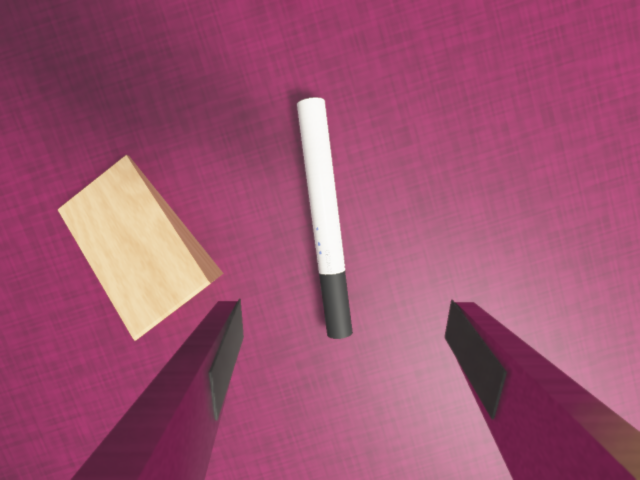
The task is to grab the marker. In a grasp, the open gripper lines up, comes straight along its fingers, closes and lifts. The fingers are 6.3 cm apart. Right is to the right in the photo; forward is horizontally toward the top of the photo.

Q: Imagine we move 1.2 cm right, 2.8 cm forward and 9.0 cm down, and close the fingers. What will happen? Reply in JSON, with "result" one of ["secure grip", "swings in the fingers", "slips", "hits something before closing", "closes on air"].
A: {"result": "closes on air"}

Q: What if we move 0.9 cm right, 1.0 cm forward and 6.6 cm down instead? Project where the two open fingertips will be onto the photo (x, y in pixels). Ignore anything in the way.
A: (288, 253) and (413, 254)

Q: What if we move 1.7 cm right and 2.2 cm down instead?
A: (301, 297) and (468, 298)

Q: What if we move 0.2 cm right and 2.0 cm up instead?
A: (234, 345) and (488, 345)

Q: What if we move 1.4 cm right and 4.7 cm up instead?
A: (264, 413) and (638, 412)

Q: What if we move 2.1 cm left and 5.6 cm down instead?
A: (223, 278) and (356, 279)

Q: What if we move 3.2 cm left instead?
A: (137, 318) and (344, 319)

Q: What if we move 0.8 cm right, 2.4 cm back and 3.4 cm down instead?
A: (280, 345) and (430, 345)

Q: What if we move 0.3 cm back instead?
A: (242, 329) and (446, 329)
